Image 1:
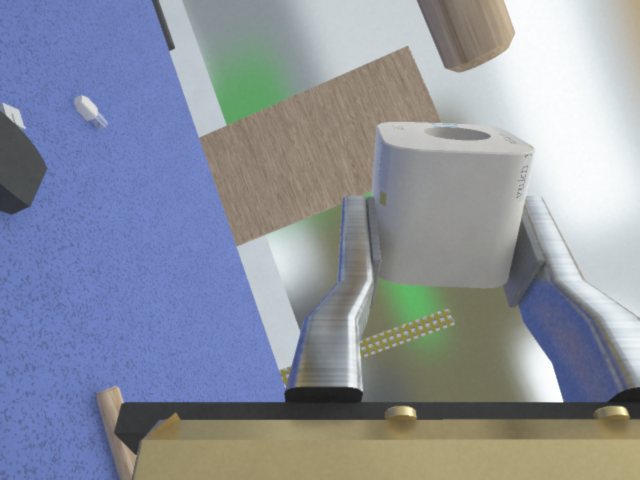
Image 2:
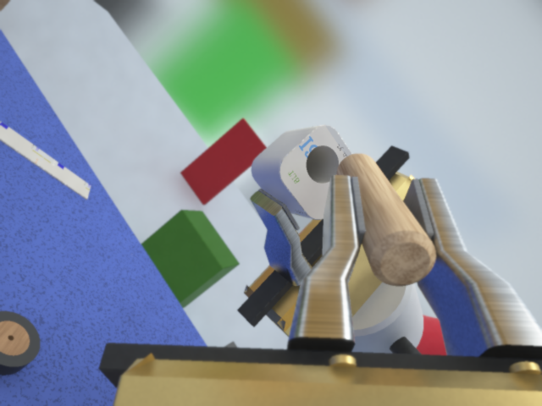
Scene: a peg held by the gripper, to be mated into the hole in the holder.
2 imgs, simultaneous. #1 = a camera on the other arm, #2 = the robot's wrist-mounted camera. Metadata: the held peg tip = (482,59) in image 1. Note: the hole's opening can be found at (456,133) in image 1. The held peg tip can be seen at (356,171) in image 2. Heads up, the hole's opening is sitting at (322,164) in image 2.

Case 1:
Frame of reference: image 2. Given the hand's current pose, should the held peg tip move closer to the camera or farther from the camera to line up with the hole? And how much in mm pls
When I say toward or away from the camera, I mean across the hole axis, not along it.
Closer, 4.7 mm
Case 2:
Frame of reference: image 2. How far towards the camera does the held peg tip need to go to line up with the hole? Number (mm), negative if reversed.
4.7
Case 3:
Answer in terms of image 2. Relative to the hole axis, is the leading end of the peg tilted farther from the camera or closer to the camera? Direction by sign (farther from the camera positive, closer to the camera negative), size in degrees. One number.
24
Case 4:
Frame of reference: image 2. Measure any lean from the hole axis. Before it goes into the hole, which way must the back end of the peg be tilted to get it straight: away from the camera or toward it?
The back end must be tilted 24° away from the camera.
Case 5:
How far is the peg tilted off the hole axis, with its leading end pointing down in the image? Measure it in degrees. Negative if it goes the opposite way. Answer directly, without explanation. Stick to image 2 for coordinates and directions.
-18
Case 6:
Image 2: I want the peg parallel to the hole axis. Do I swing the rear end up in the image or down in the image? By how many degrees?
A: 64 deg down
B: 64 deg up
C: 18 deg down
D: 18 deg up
D
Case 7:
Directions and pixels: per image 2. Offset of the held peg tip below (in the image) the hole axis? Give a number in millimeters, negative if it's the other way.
2.3
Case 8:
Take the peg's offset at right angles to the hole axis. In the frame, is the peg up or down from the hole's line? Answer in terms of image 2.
It's down from the line in the frame.
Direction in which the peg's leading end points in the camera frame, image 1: [0.47, 0.82, 0.32]
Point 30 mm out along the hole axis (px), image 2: (367,165)
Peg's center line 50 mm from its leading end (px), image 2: (388,231)
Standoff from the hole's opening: 16.9 mm
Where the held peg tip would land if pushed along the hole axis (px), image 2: (332,170)
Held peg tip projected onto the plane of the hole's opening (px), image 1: (470,137)
